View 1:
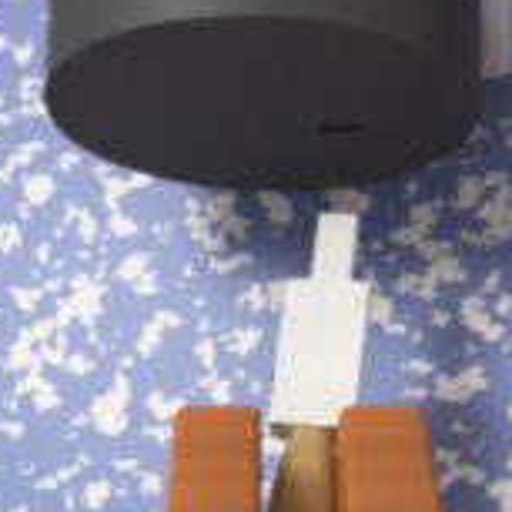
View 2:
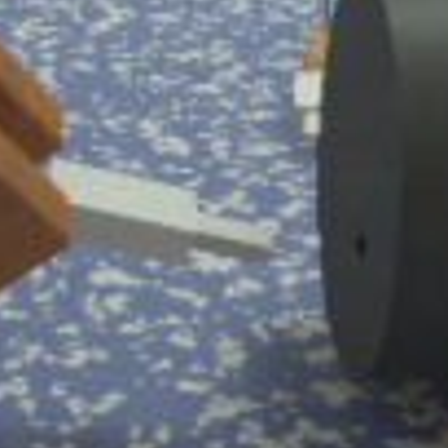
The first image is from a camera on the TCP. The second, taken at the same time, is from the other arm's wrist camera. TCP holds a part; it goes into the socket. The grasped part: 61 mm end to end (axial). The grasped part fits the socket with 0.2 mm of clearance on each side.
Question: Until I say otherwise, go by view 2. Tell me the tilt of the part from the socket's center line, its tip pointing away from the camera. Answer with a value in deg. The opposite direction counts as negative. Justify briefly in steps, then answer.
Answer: If it were straight, the part would be seen about 82° from end-on
It's seen about 78° from end-on
Its rear end leans 82 - 78 = 4° toward the camera, so its tip points away from the camera
So: 4

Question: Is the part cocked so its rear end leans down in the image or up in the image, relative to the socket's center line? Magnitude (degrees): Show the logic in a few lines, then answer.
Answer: Tip at (268, 247)
20 mm back along its center line: (102, 208)
If it were straight, that would be at (97, 246)
The difference has a component of 37.4 px up in the image
At about 8.62 px/mm, that's 37.4 / 8.62 = 4.3 mm
Its rear end leans asin(4.3 / 20) = 12° that way, so its tip points down in the image
So: 12° up
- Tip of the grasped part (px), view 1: (339, 219)
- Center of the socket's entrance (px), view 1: (341, 130)
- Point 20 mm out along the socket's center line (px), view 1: (337, 298)
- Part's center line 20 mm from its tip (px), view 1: (319, 376)
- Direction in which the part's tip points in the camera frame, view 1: [0.13, -0.92, 0.36]
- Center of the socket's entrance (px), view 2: (361, 247)
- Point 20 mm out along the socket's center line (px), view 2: (189, 246)
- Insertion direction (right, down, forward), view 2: [1.00, 0.00, -0.04]
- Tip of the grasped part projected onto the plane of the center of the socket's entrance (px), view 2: (361, 247)
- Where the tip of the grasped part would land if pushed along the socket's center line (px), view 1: (341, 130)
